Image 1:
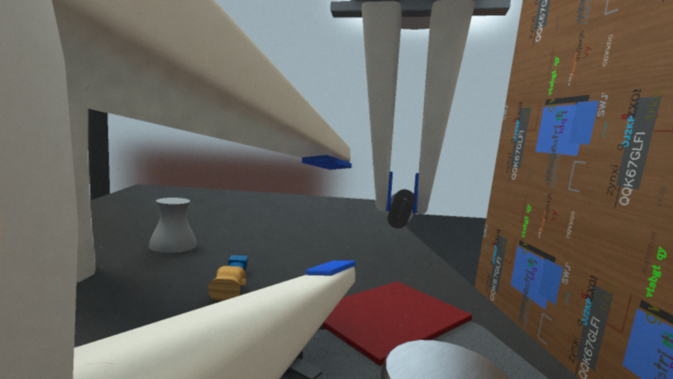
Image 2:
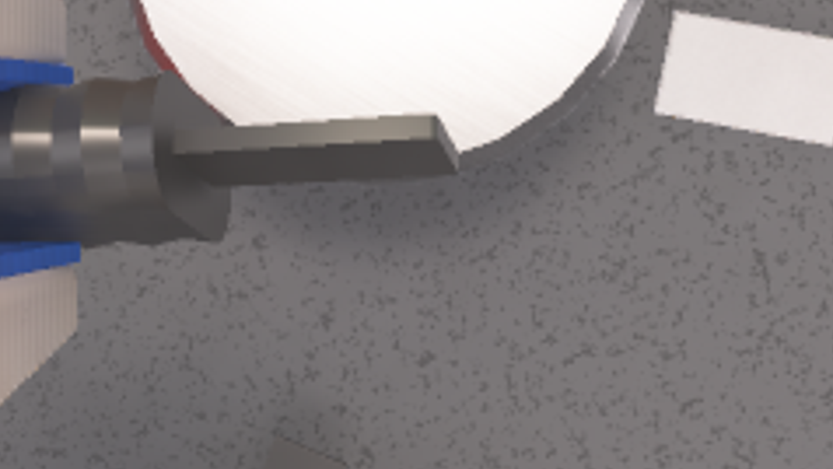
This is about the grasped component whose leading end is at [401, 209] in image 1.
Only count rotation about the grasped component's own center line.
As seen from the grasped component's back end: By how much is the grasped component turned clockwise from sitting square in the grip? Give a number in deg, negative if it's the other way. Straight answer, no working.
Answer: -15
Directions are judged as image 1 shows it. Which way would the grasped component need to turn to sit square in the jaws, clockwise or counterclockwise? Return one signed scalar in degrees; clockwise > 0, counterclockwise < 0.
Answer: -15
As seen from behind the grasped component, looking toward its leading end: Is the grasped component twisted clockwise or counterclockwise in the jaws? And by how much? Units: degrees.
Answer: counterclockwise, 15 degrees
